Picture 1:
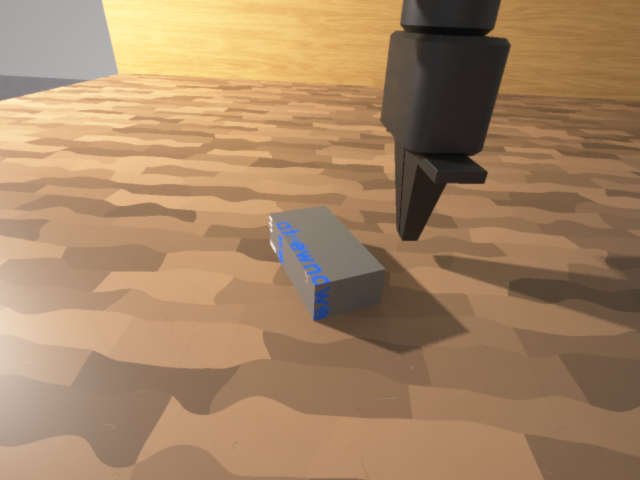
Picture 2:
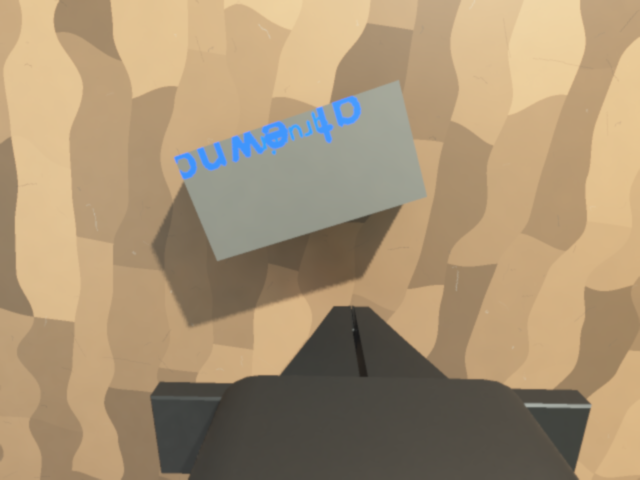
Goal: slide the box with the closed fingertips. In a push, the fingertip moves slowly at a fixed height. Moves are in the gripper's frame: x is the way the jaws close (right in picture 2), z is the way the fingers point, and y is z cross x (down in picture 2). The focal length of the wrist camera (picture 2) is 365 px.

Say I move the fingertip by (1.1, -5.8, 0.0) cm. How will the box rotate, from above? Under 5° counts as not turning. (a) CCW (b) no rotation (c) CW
a

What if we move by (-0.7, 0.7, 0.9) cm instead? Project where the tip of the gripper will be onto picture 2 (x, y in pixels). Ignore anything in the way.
(331, 320)

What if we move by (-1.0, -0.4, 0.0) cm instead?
(326, 307)
